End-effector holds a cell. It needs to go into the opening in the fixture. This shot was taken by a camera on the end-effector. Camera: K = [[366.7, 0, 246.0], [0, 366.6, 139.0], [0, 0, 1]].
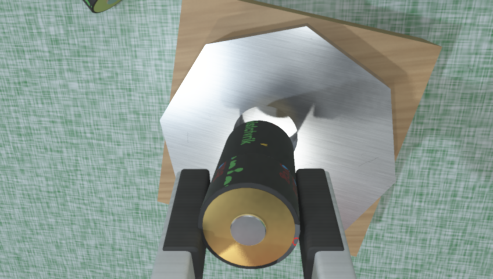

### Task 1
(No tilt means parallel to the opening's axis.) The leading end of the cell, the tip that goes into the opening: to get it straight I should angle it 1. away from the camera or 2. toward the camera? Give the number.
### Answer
2

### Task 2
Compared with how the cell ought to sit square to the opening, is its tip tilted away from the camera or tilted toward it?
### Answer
Away from the camera

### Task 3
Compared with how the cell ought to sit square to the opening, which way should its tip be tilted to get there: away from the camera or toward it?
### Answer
Toward it

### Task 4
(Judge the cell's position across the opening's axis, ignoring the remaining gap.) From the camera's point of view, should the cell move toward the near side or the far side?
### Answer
Toward the far side.

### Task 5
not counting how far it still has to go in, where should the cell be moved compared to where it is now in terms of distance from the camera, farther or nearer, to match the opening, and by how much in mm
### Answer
farther, 1.6 mm

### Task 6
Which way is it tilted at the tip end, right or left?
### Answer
left

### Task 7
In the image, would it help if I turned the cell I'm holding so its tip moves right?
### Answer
Yes
